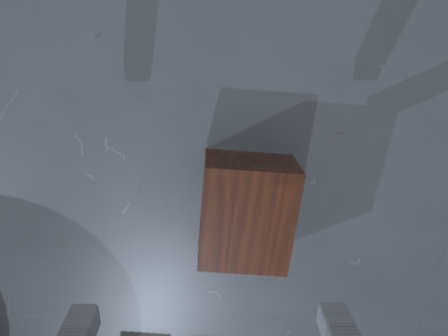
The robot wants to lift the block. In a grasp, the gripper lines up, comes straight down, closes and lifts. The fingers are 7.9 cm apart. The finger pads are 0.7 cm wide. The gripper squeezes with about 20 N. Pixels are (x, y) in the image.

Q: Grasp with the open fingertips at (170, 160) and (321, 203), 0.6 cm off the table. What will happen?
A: It's held firmly, and lifts cleanly.
